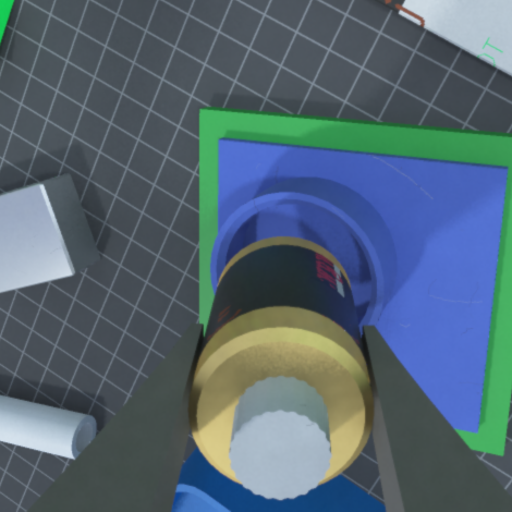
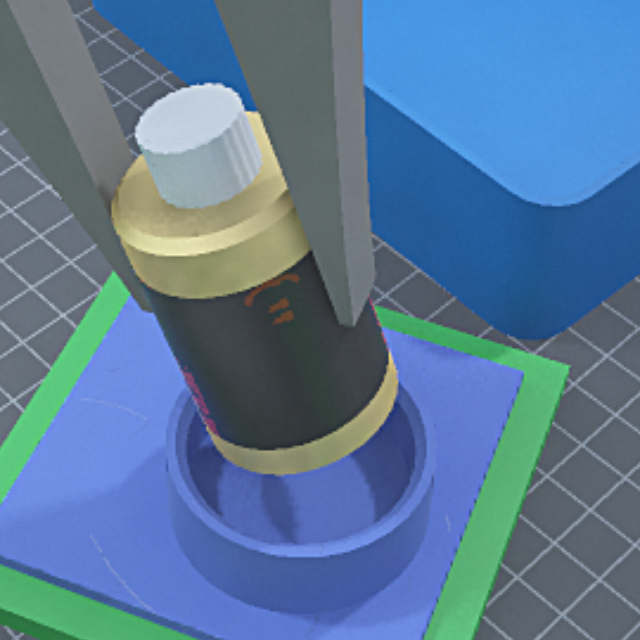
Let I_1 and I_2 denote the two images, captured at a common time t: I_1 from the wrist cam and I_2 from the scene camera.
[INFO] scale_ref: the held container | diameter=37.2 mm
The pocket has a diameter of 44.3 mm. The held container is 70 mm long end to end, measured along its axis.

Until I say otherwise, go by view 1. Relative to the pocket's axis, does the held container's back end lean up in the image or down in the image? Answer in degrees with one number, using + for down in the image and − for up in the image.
1

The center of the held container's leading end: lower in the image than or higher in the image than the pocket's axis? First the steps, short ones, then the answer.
Leading end at [284, 297], pocket at [293, 280]
Gap along the axis ≈ 8.4 mm
Pushed straight in, it lands at [293, 286]
Its miss has a component of 6.0 px down in the image
Scale that way ≈ 3.29 px/mm
Offset = 6.0 / 3.29 = 1.8 mm
Final answer: Lower

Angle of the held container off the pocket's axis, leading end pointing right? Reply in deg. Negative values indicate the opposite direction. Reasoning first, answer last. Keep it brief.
Leading end at [284, 297]
50 mm back along its center line: [281, 396]
If it were straight, that would be at [205, 386]
The difference has a component of 71.9 px right
At about 4.5 px/mm, that's 71.9 / 4.5 = 16.0 mm
Its back end leans asin(16.0 / 50) = 19° that way, so its leading end points left
Final answer: -19
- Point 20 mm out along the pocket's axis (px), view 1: [269, 308]
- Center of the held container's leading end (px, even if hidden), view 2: [305, 405]
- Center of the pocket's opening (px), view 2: [301, 439]
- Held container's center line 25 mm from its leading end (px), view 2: [266, 311]
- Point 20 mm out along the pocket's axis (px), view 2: [302, 374]
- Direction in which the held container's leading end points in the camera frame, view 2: [0.29, 0.77, 0.57]
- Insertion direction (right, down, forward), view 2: [0.00, 0.72, 0.69]
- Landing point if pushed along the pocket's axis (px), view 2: [304, 432]

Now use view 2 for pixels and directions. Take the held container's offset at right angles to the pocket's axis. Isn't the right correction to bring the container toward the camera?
Yes

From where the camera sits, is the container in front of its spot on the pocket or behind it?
behind

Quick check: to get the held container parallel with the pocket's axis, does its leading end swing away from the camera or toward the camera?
Away

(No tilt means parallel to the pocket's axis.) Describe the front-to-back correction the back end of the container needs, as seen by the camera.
Leaning toward the camera
